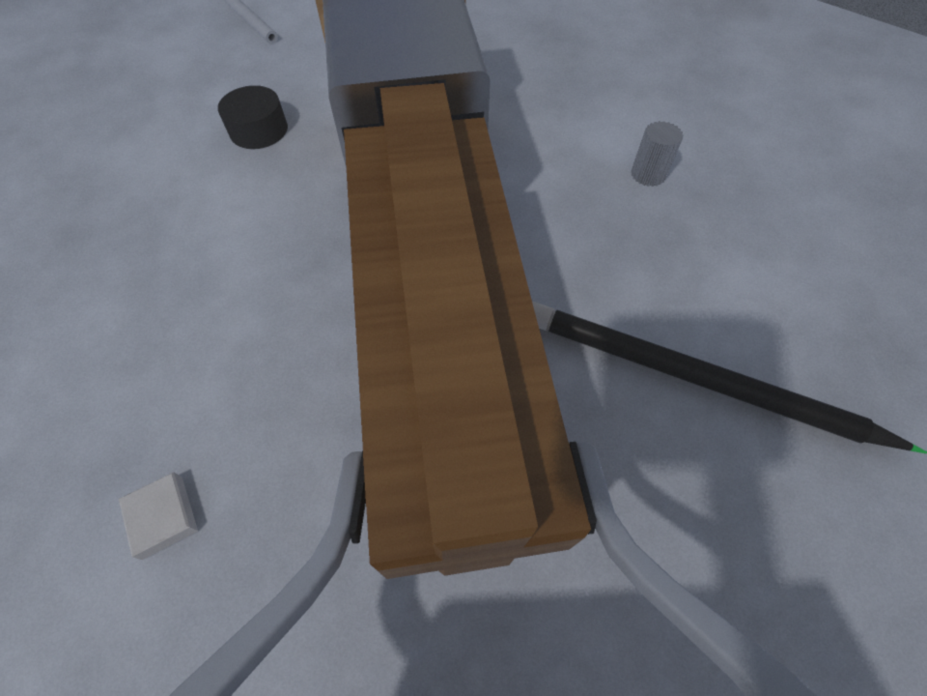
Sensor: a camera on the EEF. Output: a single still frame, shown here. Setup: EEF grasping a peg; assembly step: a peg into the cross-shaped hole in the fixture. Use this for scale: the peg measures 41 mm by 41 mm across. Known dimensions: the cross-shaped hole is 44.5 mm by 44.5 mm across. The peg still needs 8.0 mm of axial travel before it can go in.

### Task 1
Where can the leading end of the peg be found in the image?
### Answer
(416, 145)
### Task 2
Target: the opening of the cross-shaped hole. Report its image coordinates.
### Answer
(416, 147)
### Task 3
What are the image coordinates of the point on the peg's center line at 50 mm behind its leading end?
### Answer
(436, 275)
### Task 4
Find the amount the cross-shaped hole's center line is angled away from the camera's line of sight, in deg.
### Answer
38 degrees
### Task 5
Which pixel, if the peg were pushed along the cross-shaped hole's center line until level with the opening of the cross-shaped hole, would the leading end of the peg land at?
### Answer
(413, 128)
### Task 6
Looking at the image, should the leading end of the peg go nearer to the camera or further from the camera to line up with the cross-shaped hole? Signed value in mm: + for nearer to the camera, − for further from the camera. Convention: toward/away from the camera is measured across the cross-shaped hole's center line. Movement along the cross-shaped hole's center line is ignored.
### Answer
-7.2
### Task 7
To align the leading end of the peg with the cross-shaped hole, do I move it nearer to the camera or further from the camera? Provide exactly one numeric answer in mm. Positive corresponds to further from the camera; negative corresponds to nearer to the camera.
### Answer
+7.2
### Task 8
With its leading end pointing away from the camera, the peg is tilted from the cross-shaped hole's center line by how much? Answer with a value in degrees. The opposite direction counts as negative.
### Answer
-1
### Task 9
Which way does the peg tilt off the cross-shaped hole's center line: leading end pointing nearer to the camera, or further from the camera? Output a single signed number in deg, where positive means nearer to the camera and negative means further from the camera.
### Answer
+1
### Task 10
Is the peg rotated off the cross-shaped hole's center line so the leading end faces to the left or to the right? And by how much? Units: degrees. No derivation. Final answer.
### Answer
right, 1 degree
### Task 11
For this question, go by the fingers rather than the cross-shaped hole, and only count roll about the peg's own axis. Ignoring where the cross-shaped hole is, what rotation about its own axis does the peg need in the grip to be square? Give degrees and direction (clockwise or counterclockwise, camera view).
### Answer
2° counterclockwise
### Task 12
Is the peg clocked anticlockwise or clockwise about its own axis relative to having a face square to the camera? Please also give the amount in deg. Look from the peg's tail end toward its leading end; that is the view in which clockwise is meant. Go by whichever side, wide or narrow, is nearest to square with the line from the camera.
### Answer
clockwise, 4 degrees
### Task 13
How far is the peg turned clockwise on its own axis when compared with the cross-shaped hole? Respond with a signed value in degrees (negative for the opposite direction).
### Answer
+1
